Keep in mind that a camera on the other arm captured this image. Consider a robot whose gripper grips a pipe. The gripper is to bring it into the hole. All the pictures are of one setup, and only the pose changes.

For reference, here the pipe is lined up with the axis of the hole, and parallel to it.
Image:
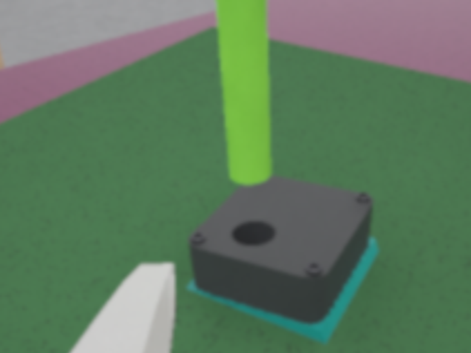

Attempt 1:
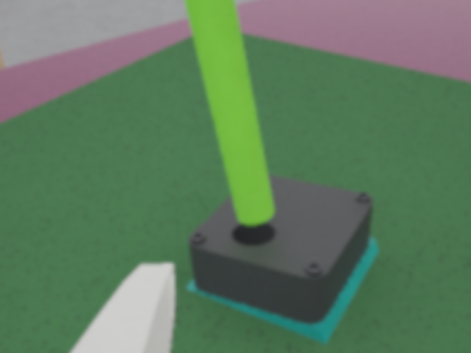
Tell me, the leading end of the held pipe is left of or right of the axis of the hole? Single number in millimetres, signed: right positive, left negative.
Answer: +1.4

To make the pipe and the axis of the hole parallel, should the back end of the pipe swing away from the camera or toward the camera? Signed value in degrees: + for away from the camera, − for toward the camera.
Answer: +2
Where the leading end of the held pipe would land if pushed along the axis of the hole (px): (256, 223)

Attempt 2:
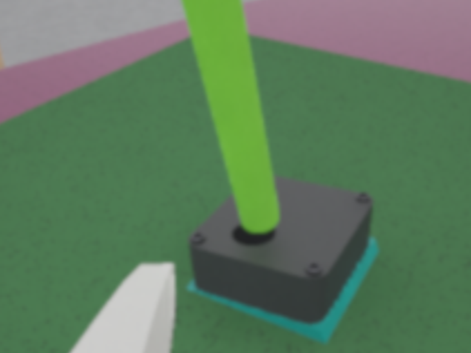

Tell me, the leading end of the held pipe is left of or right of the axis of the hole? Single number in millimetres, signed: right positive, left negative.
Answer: +3.2

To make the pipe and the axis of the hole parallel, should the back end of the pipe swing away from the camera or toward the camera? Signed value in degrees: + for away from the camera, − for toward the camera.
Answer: +18
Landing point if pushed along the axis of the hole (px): (260, 231)

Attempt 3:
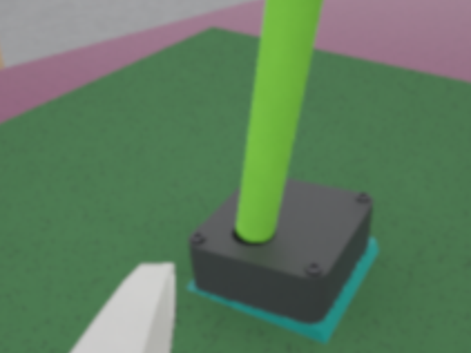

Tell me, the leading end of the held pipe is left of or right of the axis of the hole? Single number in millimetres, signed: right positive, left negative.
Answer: +1.0

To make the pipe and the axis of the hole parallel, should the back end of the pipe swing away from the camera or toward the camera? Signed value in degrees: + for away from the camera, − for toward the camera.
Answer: +13
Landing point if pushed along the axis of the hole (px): (255, 232)

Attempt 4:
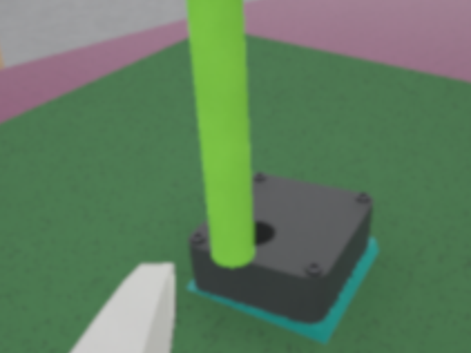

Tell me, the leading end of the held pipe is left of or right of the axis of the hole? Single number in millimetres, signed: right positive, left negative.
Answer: -9.2

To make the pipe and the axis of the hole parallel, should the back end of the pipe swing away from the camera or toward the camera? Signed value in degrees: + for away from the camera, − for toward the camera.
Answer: 0
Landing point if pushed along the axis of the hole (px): (234, 266)

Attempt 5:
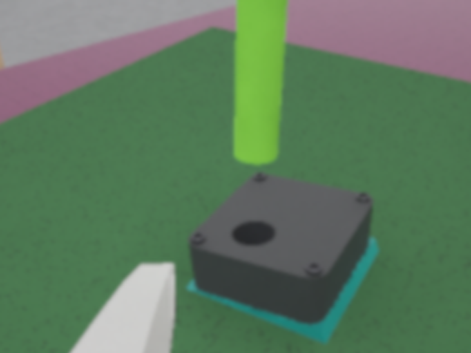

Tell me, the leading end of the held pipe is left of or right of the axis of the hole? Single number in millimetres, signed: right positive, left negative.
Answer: +2.6

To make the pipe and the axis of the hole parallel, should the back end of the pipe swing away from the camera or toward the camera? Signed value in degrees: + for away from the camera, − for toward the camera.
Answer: -1
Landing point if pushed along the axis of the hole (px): (259, 236)

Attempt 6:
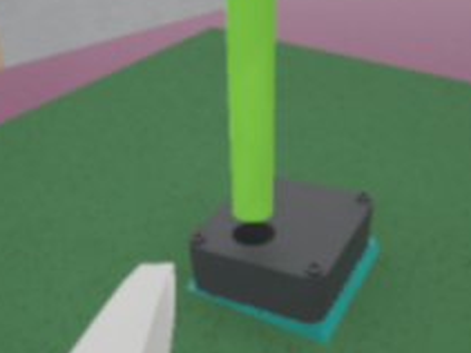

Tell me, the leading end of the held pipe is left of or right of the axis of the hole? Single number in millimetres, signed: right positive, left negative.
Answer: +0.1

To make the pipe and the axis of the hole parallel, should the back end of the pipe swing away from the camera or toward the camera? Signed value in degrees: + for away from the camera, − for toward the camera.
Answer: -1
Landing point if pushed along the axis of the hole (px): (253, 233)

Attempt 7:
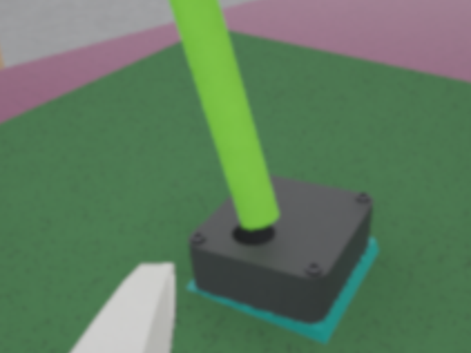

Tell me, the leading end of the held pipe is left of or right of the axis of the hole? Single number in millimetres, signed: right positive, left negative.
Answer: +3.1

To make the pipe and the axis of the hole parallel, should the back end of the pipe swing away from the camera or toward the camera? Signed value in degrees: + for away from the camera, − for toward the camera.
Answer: -7
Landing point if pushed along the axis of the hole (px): (260, 230)
